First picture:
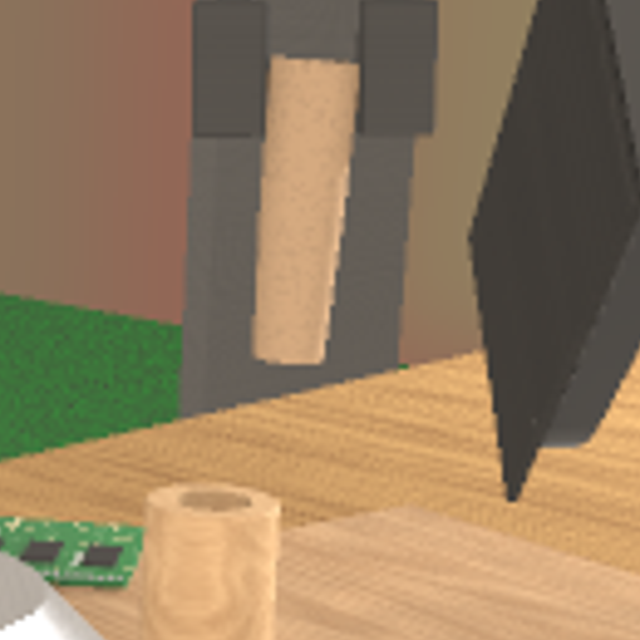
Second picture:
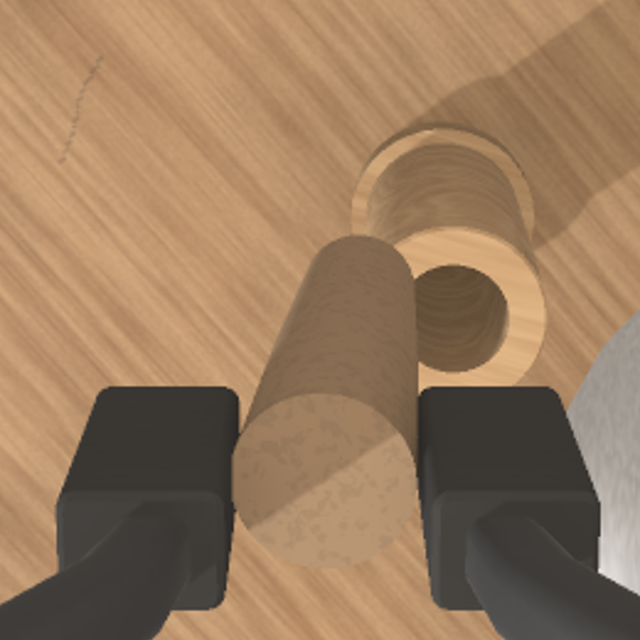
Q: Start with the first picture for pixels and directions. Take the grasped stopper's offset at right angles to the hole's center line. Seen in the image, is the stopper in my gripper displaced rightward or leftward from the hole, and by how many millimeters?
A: Rightward, 10.4 mm
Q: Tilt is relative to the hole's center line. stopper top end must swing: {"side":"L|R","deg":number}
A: {"side":"L","deg":2}
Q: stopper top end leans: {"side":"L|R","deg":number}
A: {"side":"R","deg":2}
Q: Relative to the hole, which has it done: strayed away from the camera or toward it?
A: toward
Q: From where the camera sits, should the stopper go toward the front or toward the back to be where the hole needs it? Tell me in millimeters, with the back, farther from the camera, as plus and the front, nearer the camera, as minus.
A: +11.2 mm
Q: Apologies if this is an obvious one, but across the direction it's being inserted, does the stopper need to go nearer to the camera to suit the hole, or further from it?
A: further
